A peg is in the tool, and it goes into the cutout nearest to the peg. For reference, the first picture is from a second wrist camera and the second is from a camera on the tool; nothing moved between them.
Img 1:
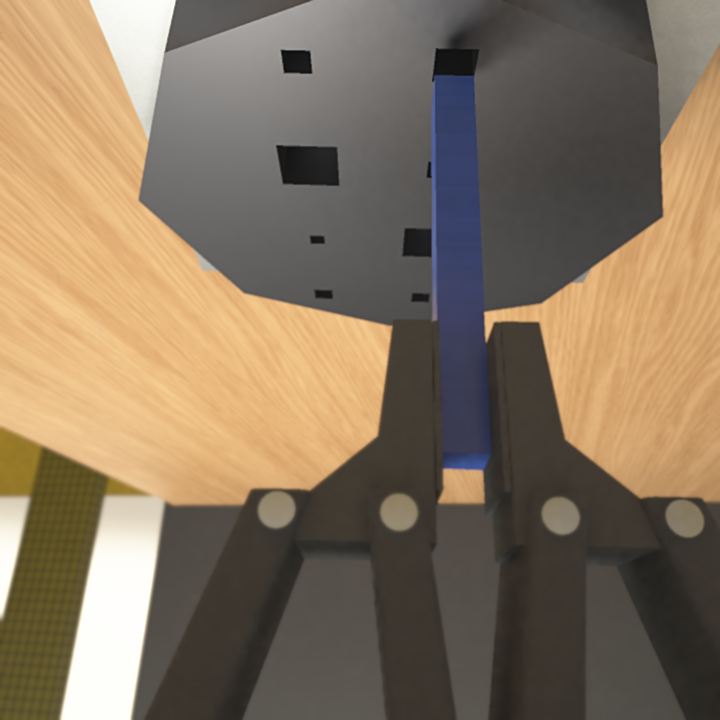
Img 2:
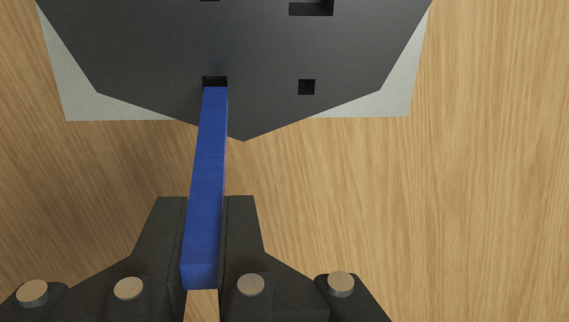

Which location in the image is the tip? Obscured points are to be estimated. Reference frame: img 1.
[452, 91]
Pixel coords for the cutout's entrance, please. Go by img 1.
[454, 66]
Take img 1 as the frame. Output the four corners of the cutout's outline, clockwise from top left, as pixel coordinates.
[435, 48], [479, 49], [473, 83], [431, 82]
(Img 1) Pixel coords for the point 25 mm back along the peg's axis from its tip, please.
[454, 191]
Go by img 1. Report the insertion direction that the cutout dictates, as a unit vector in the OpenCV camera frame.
[0.04, -0.91, 0.40]
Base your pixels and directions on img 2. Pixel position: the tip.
[216, 97]
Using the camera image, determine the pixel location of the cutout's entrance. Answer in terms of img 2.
[215, 87]
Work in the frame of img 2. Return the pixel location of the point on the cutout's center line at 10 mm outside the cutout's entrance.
[213, 100]
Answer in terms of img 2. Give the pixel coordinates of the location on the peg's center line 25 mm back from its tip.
[212, 137]
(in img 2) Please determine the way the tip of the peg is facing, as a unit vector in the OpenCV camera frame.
[-0.09, -0.58, 0.81]
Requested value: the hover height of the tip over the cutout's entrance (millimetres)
7
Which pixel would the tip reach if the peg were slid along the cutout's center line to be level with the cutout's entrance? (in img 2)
[217, 88]
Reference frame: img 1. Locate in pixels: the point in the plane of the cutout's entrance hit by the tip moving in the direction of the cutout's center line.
[451, 64]
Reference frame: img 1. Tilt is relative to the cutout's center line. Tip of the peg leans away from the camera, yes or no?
Yes
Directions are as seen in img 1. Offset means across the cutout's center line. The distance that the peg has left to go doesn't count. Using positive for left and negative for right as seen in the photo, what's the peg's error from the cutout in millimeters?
+1 mm
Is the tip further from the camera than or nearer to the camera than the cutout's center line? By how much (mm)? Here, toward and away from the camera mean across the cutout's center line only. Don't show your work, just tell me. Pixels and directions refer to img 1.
0 mm
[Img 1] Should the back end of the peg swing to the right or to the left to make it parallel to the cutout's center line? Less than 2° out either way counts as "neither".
neither
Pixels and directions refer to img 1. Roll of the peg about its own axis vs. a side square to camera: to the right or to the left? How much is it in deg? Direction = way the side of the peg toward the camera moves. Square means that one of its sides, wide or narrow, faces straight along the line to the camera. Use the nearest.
8° right
